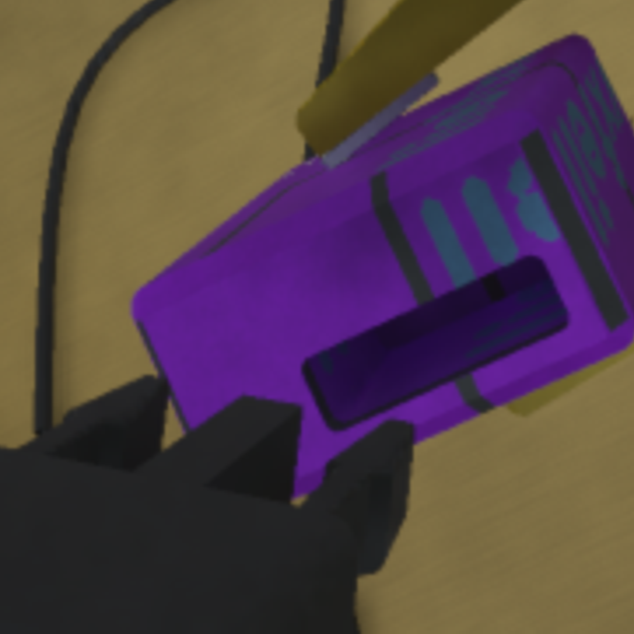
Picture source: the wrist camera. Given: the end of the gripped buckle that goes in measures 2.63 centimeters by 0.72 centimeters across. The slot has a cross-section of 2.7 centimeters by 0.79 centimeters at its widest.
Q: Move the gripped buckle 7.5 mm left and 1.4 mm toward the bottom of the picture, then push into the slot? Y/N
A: No. That move goes the wrong way. Swing the gripped buckle's rear end 4° right and 8° toward the bottom of the picture, pivoting on its leading end. Turn it 31° counterclockwise, as seen from its rear end. Move the gripped buckle 7.5 mm right and 1.4 mm toward the bottom of the picture. Then guide it straight in.
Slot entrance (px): [433, 344]
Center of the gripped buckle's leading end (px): [270, 445]
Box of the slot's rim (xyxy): [296, 249, 574, 437]
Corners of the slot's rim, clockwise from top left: [296, 362], [538, 249], [574, 325], [330, 437]
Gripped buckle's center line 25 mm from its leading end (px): [81, 600]
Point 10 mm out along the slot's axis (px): [405, 392]
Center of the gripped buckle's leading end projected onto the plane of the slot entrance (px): [358, 326]
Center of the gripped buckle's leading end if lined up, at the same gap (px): [361, 469]
